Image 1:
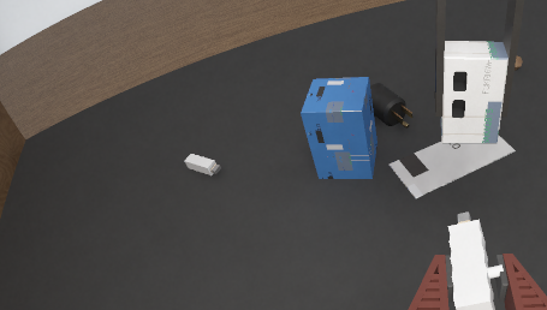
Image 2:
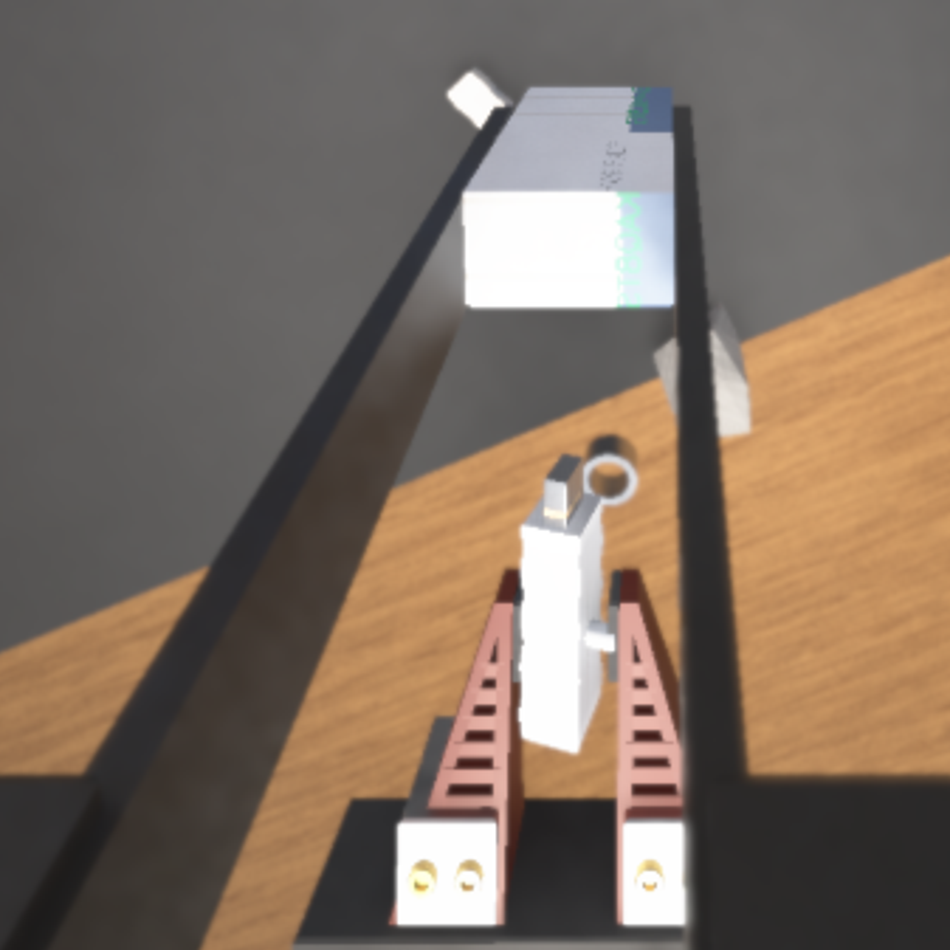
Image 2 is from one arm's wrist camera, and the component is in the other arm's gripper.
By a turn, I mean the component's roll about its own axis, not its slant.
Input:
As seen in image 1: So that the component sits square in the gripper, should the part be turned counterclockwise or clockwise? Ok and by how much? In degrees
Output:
16° clockwise
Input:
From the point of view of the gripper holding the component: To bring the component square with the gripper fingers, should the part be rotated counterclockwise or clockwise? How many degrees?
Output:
16° clockwise
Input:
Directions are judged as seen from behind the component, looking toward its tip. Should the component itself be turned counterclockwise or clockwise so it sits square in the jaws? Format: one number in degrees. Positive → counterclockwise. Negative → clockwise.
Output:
-16
